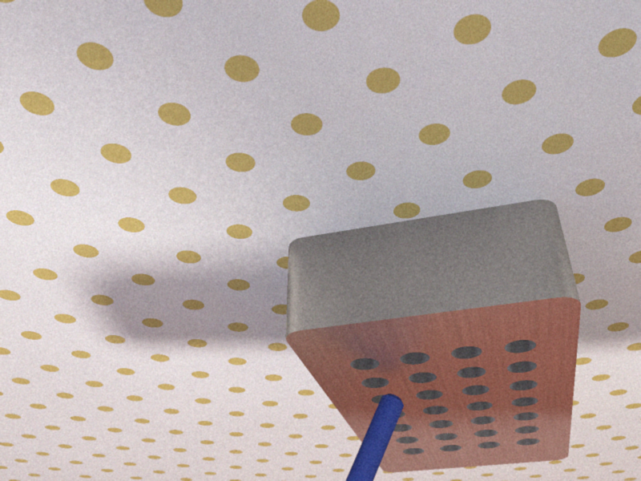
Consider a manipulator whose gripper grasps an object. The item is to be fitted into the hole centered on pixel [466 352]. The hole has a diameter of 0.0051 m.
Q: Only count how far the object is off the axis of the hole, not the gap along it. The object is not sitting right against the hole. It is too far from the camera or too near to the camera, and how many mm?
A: Too far from the camera, by 10 mm.
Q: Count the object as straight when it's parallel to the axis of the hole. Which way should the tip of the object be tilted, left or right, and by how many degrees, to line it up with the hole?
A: Left, 25 degrees
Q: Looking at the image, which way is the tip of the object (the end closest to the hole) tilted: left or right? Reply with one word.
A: right
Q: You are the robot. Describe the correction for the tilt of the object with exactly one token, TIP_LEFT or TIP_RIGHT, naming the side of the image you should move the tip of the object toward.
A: TIP_LEFT
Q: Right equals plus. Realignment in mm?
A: 13 mm
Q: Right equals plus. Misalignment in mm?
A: -13 mm
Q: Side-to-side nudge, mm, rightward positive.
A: 13 mm
